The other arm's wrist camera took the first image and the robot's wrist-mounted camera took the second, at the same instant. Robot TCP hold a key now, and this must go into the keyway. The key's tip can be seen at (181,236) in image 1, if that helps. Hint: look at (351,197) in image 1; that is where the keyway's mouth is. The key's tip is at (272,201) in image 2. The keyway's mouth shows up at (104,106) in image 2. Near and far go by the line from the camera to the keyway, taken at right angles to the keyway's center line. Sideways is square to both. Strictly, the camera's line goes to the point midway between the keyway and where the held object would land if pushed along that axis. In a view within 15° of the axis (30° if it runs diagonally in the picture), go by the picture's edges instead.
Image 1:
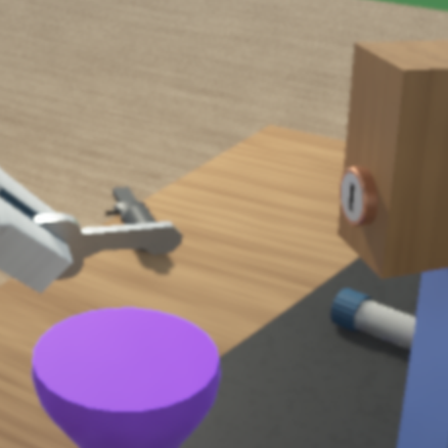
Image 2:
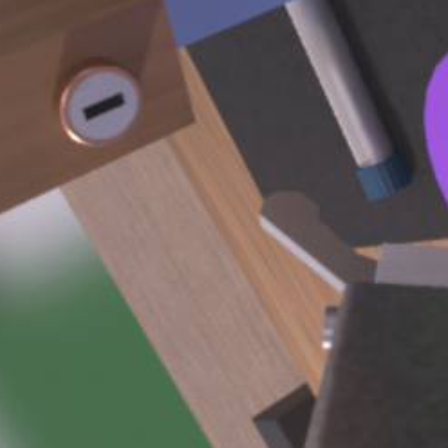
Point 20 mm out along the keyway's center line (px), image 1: (290,203)
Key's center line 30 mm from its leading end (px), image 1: (77,245)
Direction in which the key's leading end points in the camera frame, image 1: [0.91, -0.03, 0.41]
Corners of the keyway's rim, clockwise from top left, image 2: (81,108), (121,91), (125,103), (86,121)
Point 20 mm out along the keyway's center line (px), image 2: (149,144)
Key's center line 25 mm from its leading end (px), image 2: (360,271)
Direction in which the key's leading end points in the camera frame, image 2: [-0.64, -0.48, 0.60]
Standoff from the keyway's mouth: 53.7 mm
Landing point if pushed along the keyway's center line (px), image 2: (130,88)
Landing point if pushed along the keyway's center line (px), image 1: (351,218)
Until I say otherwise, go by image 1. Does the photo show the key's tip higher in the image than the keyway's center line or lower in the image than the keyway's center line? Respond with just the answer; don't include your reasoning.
Lower
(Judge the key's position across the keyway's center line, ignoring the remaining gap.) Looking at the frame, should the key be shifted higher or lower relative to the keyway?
Higher
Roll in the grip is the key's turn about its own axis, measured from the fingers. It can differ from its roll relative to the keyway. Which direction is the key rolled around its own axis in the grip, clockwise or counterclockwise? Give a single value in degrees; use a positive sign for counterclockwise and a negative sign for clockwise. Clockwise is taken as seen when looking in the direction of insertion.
8
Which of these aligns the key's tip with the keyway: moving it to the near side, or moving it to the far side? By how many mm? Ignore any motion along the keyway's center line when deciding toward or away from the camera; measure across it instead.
Near side, 1.7 mm
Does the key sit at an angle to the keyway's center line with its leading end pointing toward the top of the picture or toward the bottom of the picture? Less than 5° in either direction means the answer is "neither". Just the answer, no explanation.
neither
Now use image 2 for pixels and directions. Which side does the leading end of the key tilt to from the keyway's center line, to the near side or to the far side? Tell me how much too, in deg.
0°
